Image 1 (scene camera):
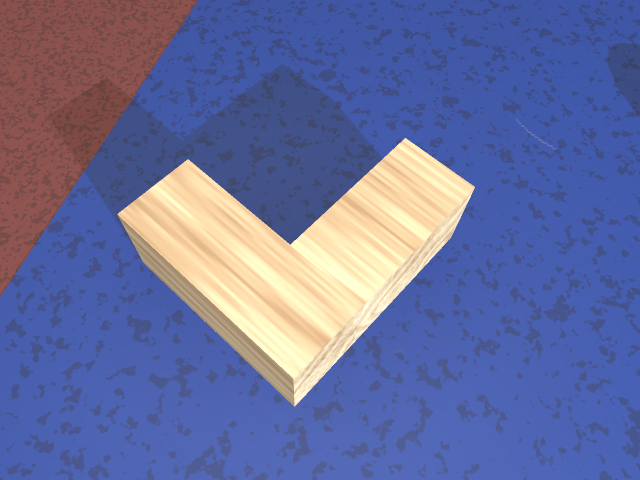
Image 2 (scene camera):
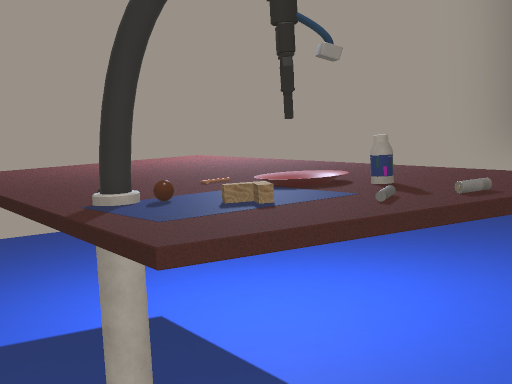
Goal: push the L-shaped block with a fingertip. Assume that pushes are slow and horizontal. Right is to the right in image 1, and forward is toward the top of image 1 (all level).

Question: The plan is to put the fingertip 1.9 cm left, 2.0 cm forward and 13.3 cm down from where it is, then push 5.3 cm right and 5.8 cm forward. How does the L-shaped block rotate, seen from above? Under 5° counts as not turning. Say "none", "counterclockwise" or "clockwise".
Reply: clockwise
